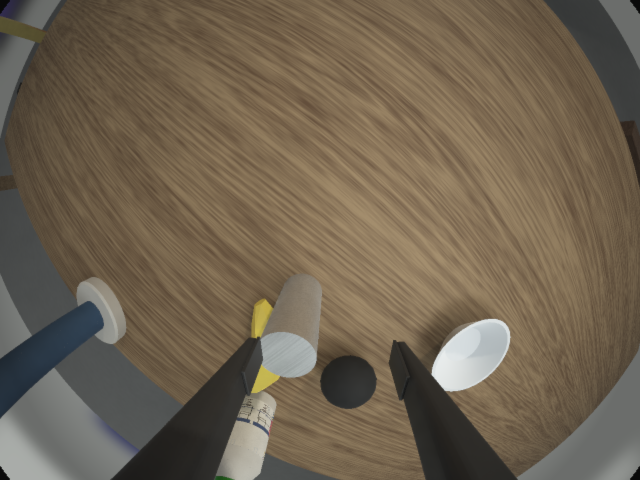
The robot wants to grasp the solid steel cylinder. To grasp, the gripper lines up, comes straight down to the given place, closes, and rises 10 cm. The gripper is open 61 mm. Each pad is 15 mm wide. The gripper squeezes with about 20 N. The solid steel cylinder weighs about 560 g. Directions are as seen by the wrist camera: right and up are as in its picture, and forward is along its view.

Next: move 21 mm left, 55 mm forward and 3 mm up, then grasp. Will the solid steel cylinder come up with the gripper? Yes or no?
Yes

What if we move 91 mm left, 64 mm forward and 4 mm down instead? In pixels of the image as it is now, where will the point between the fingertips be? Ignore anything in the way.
(206, 313)

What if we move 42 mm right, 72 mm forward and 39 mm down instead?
(376, 354)

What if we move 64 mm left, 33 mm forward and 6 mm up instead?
(221, 314)

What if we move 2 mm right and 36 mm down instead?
(329, 409)
